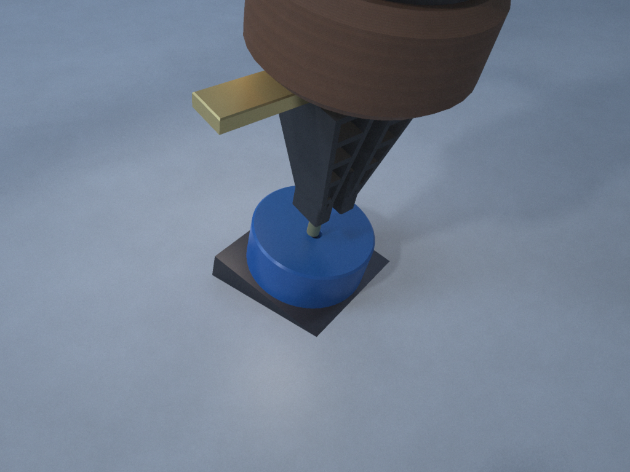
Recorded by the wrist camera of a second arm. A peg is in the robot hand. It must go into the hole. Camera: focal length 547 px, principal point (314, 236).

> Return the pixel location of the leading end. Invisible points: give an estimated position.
(312, 232)
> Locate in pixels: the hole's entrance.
(315, 233)
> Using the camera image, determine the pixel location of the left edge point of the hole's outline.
(309, 231)
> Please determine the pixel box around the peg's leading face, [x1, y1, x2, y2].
[307, 228, 318, 236]
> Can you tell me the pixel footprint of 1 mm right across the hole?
2.1
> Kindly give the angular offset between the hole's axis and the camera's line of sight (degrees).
43°
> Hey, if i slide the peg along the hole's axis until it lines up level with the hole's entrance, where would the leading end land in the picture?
(312, 234)
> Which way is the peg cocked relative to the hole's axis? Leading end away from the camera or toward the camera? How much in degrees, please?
Hard to tell from this view: somewhere between 6° toward and 22° away. I'd look again from closer, or from another side.
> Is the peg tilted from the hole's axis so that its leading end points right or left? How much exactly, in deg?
Unclear from this view: somewhere between 7° left and 21° right. I'd look again from closer, or from another side.
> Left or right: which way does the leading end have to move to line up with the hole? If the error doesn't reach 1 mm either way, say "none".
Right
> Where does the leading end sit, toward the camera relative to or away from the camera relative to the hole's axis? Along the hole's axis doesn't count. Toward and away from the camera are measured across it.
Toward
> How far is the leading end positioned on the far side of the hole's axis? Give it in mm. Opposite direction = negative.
-1.7
